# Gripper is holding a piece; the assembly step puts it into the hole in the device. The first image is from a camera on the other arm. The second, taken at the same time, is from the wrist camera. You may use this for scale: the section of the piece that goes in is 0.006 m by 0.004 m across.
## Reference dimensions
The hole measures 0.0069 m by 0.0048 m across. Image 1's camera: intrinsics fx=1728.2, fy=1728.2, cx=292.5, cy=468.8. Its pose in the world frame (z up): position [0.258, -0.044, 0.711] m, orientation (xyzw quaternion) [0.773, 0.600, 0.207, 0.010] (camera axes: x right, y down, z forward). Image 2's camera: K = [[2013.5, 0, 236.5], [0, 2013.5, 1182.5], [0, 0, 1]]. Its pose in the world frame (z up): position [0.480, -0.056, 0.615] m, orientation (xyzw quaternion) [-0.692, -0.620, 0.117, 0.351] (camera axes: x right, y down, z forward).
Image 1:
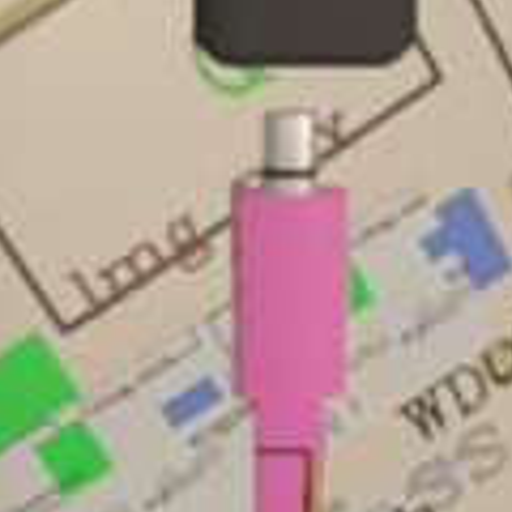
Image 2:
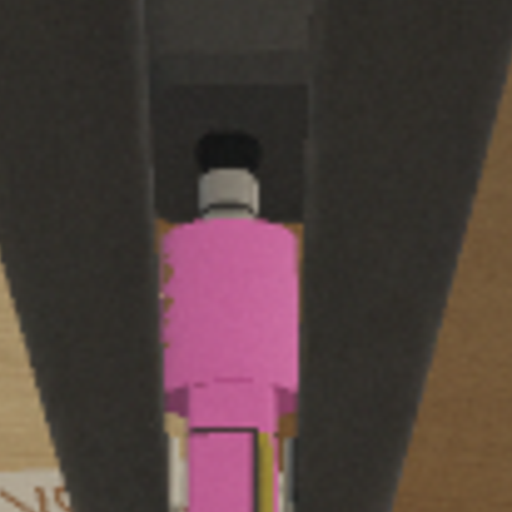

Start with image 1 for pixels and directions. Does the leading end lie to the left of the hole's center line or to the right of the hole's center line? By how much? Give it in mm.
0.0 mm
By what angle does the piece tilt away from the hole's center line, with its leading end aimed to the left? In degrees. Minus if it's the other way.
0
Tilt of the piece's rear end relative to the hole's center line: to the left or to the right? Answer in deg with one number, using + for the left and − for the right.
0
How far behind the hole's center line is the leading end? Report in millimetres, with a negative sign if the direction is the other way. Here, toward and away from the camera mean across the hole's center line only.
-0.4
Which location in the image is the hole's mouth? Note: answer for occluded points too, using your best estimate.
(290, 53)
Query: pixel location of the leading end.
(290, 112)
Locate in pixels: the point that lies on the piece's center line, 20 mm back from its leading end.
(289, 289)
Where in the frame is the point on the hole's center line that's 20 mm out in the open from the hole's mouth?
(289, 235)
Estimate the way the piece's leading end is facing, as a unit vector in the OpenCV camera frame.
[0.00, -0.90, -0.43]
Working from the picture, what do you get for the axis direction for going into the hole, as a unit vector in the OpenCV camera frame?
[0.01, -0.90, -0.43]
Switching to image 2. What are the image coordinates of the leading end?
(228, 188)
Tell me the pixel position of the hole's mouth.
(228, 154)
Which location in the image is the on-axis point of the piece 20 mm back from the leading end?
(229, 314)
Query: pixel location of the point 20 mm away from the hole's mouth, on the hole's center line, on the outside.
(229, 278)
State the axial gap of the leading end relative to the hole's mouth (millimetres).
6.2
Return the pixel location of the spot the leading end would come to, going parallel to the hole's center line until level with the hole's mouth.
(227, 151)
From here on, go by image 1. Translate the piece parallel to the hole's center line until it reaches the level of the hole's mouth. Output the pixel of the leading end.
(290, 54)
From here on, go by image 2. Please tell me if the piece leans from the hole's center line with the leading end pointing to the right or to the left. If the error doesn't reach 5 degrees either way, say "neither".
neither
